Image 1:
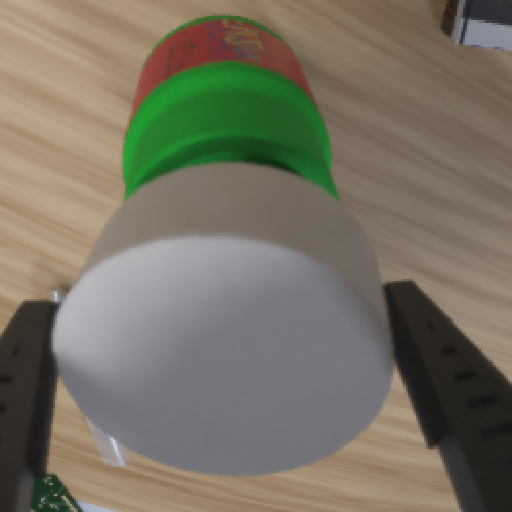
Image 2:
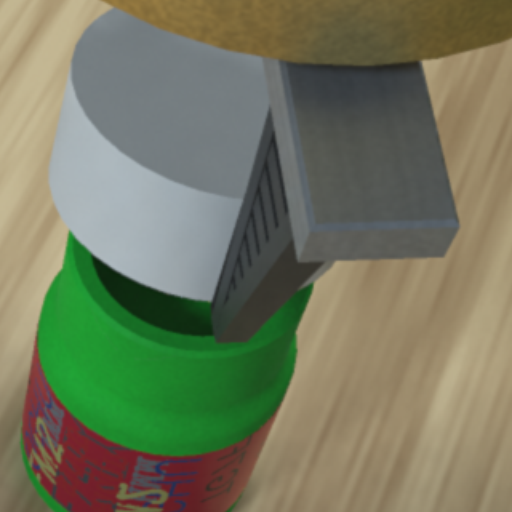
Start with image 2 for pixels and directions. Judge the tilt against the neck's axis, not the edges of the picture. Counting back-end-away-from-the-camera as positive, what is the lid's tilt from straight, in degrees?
9 degrees
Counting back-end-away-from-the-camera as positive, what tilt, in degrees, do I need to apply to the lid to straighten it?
-9 degrees
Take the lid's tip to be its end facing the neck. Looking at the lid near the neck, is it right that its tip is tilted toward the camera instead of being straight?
Yes
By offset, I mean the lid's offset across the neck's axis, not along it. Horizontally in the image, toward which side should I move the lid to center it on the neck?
The right.
